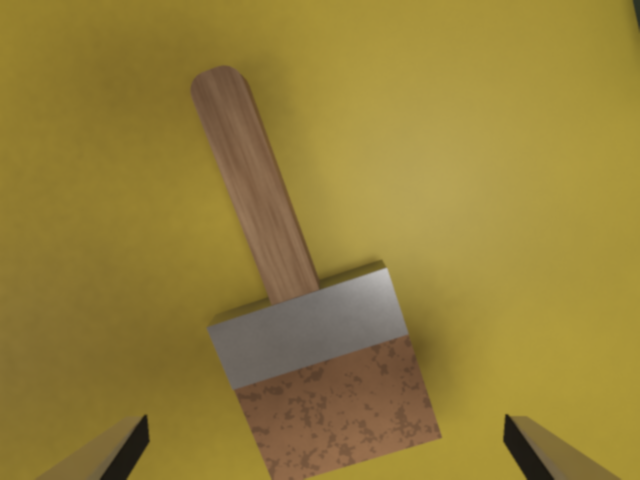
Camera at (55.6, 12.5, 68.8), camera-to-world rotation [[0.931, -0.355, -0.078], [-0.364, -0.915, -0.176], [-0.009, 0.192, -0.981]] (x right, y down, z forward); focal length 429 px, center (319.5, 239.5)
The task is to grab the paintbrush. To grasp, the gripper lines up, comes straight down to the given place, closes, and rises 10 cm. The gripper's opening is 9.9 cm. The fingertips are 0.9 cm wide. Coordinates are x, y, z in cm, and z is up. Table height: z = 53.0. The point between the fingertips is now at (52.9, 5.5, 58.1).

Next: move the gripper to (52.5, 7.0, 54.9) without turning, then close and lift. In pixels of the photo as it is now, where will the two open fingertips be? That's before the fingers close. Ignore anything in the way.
(156, 339) and (441, 338)

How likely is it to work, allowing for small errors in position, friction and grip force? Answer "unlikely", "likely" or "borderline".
unlikely

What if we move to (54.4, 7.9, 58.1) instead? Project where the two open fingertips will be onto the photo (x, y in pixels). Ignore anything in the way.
(161, 335) and (532, 333)

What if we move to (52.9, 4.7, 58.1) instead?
(161, 452) and (512, 452)

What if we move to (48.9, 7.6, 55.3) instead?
(50, 364) and (340, 363)

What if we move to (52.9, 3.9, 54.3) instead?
(208, 400) and (474, 400)
